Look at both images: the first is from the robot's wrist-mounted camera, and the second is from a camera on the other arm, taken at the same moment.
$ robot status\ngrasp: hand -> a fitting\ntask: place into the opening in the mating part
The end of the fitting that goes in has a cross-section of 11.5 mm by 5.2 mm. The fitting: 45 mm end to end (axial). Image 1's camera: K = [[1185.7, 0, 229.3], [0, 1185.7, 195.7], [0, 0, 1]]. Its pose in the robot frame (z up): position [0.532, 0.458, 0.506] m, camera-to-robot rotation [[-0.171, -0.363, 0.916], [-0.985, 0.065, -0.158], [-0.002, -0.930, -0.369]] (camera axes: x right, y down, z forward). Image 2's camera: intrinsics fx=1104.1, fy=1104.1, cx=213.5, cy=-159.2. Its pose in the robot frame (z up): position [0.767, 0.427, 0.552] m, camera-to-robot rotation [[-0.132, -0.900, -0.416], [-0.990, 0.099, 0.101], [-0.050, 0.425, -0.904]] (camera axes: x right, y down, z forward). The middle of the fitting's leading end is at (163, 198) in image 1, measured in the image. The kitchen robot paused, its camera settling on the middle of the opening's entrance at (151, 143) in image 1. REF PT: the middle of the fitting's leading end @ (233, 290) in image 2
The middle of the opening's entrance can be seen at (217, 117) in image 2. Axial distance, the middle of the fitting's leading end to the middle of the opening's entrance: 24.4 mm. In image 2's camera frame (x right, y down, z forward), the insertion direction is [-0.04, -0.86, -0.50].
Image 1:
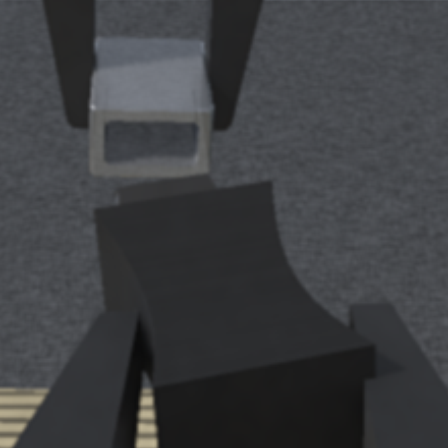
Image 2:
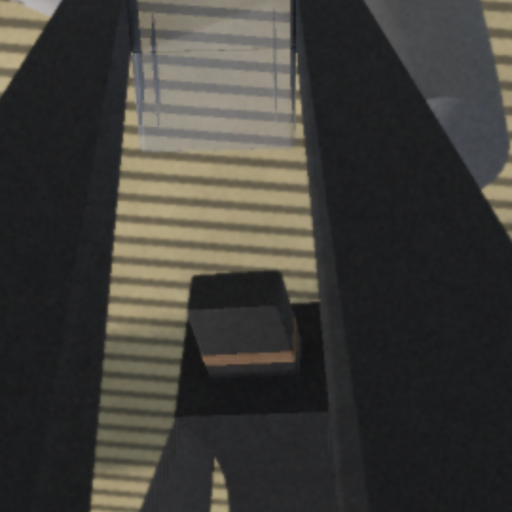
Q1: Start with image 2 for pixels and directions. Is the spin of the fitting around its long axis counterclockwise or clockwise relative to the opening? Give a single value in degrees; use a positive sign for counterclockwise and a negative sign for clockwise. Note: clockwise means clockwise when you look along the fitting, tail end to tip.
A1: 5.8
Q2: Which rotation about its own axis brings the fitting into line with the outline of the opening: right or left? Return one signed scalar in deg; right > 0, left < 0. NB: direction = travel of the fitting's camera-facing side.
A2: 5.8
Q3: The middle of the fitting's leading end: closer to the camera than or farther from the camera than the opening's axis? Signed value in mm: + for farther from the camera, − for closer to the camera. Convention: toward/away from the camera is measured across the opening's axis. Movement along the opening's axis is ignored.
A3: -4.0
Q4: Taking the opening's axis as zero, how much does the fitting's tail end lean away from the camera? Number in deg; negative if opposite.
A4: 0.3
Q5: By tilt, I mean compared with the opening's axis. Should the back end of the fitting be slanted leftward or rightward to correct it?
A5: It should be slanted leftward.
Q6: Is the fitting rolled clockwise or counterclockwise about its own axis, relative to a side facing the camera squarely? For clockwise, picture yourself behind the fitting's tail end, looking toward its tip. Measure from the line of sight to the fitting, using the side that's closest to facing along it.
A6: Counterclockwise
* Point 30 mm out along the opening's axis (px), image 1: (154, 250)
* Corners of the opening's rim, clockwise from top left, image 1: (103, 120), (199, 122), (197, 166), (103, 165)
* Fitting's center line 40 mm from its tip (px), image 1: (253, 401)
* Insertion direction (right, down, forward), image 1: [-0.07, -0.45, 0.89]
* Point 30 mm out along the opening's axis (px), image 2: (225, 292)
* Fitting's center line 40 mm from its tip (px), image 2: (293, 472)
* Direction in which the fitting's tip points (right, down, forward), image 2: [-0.22, -0.84, -0.50]
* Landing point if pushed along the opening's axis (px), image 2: (227, 143)
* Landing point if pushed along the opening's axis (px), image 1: (160, 117)
